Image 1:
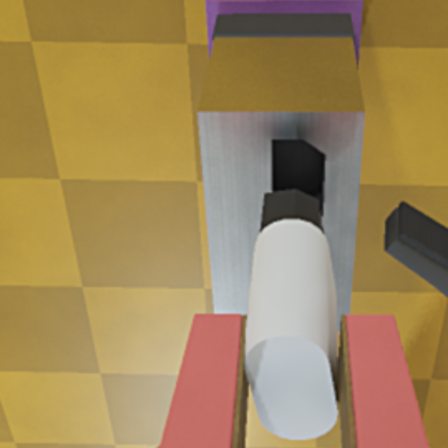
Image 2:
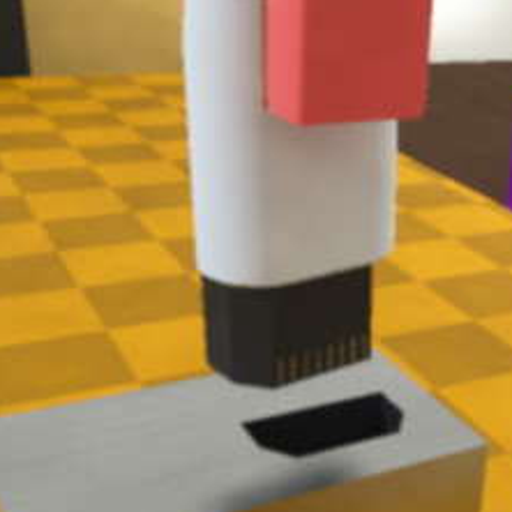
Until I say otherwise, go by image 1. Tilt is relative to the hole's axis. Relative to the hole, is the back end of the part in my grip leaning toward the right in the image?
No
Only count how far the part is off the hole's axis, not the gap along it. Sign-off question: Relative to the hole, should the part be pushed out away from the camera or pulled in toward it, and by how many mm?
In toward the camera, 5 mm
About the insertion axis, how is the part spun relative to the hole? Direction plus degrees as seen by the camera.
CCW 9°
